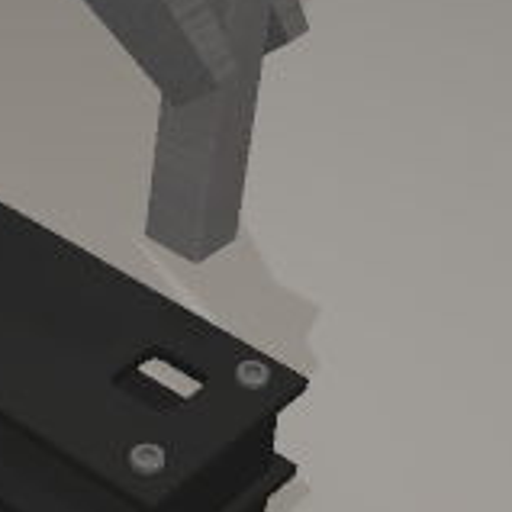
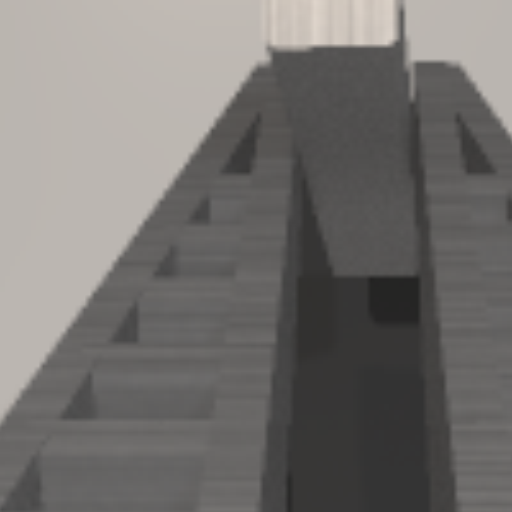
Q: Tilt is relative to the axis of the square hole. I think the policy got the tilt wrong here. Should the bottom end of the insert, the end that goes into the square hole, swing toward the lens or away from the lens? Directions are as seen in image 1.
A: away
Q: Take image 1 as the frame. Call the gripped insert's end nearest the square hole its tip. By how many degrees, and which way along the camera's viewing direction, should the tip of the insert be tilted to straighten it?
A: 2.3° away from the camera
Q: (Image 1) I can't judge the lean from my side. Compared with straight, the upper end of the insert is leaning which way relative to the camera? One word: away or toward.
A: away
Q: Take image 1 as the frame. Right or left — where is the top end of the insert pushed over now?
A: It is pushed over to the right.
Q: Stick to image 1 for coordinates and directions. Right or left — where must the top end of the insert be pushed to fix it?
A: It must be pushed to the left.
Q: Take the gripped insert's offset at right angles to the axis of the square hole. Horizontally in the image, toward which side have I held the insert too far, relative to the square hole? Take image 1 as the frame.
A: The right.
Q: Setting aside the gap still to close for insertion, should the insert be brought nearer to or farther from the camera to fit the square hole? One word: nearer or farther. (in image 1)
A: nearer
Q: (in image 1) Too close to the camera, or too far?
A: Too far.
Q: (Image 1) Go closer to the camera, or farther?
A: Closer.
